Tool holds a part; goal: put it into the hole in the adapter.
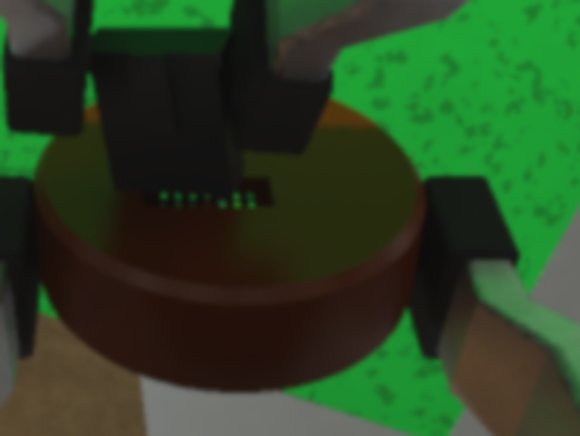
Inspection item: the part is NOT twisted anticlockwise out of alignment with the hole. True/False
True
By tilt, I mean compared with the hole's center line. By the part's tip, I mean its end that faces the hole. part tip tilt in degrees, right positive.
9
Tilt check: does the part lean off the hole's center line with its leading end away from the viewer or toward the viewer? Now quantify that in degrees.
Away, 1°
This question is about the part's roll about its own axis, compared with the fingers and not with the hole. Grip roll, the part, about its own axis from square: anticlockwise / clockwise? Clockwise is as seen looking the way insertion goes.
Clockwise
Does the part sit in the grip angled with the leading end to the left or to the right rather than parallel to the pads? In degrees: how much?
Right, 14°
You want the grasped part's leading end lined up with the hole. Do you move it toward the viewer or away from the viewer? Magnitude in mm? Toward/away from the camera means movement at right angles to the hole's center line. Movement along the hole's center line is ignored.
0 mm
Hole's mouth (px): (208, 191)
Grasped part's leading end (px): (179, 181)
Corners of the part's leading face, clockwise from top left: (129, 164), (245, 171), (234, 200), (114, 191)
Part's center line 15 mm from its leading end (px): (164, 86)
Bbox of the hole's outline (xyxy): [143, 176, 275, 207]
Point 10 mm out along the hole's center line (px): (210, 129)
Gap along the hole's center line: 2 mm
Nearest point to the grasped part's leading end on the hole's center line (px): (208, 181)
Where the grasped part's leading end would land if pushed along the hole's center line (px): (179, 191)
